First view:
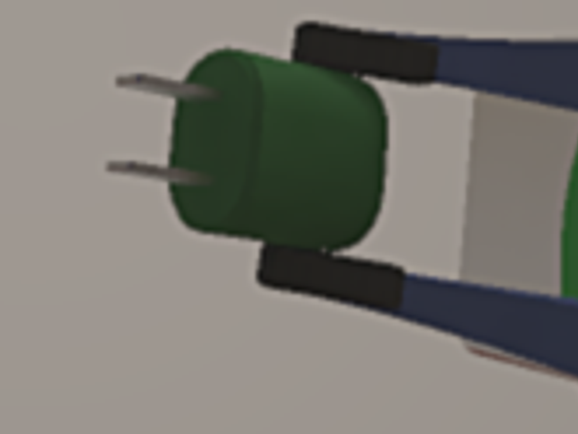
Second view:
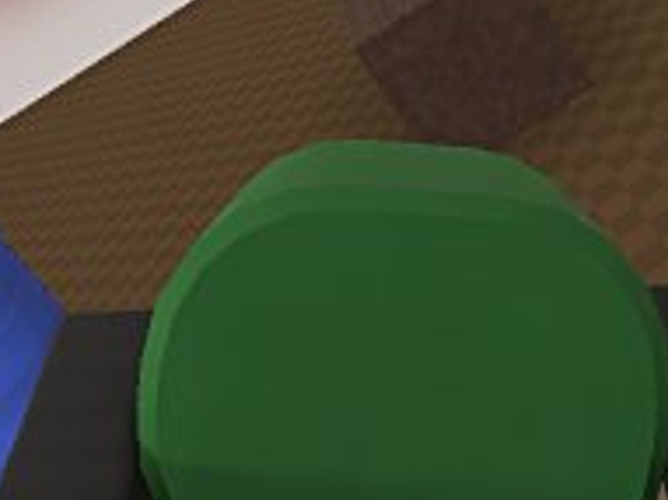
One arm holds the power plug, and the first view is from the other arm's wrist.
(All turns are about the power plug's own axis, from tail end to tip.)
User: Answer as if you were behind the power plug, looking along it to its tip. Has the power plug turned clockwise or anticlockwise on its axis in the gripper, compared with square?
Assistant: Clockwise

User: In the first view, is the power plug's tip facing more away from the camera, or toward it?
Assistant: Toward

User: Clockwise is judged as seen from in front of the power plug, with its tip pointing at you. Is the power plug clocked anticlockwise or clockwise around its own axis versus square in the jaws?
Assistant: Anticlockwise

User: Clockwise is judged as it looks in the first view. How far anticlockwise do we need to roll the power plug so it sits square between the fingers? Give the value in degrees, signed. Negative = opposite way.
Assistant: -6.7

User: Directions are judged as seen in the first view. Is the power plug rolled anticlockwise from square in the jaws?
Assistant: Yes
